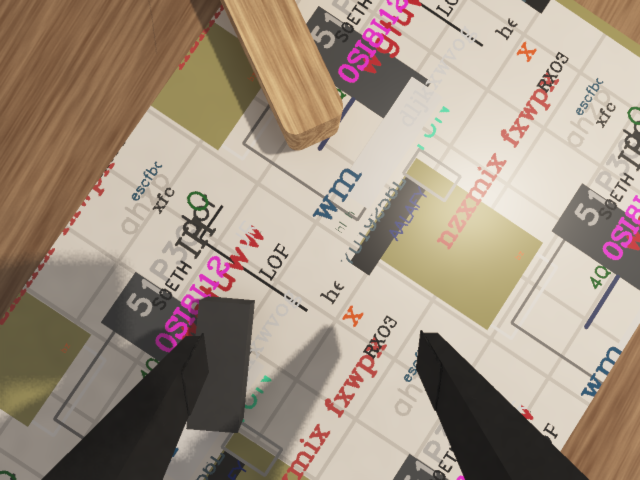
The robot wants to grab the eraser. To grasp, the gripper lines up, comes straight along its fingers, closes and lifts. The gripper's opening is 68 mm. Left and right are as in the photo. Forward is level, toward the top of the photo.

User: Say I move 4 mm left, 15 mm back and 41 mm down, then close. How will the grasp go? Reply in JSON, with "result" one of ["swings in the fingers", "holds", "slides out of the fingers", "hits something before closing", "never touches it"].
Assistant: {"result": "hits something before closing"}

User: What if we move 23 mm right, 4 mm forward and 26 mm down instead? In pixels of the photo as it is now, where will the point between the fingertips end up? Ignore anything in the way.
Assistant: (370, 319)

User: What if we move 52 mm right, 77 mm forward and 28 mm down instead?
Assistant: (437, 142)

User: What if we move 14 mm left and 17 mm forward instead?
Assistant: (270, 299)
